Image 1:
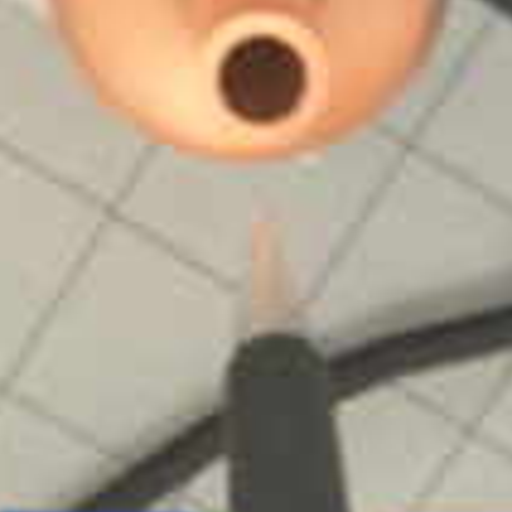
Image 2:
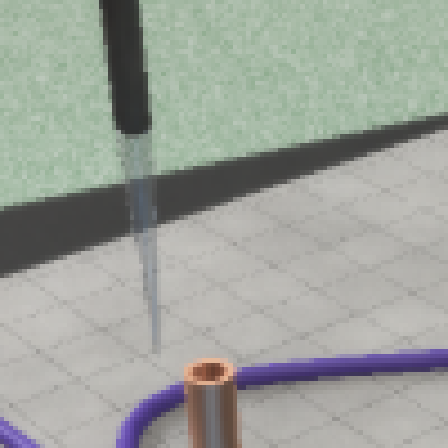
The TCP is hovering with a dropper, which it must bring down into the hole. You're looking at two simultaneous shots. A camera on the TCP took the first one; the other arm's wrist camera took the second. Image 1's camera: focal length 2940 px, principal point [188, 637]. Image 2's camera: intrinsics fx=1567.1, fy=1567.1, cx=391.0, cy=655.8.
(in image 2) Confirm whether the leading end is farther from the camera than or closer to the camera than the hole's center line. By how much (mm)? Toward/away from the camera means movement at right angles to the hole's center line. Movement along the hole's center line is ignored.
4.0 mm farther

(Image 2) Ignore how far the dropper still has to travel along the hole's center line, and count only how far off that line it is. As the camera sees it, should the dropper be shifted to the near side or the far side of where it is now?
the near side

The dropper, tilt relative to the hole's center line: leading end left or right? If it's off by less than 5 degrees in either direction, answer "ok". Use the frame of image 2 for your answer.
ok

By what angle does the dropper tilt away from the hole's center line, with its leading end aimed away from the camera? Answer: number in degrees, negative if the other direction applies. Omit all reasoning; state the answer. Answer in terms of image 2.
0

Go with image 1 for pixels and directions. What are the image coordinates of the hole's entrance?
[262, 79]

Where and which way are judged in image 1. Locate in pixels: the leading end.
[262, 217]

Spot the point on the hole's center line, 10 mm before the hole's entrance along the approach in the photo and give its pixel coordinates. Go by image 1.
[265, 108]

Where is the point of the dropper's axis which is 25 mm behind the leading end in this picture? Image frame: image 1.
[271, 313]

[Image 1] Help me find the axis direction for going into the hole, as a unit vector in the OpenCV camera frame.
[0.00, -0.36, 0.93]

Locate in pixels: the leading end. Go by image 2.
[159, 354]

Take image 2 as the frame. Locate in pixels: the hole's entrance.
[208, 371]

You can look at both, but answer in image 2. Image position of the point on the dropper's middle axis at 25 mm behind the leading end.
[143, 214]

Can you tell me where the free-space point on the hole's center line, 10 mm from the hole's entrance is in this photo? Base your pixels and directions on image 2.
[204, 318]

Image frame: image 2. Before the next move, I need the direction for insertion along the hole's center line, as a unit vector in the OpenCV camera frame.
[0.01, 0.77, 0.64]

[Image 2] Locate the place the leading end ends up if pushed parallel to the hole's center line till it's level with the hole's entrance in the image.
[160, 363]

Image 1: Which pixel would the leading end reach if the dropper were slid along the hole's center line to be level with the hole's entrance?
[261, 211]

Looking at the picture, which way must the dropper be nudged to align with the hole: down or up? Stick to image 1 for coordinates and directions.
Up

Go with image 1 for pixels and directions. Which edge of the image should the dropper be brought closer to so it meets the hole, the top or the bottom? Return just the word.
top
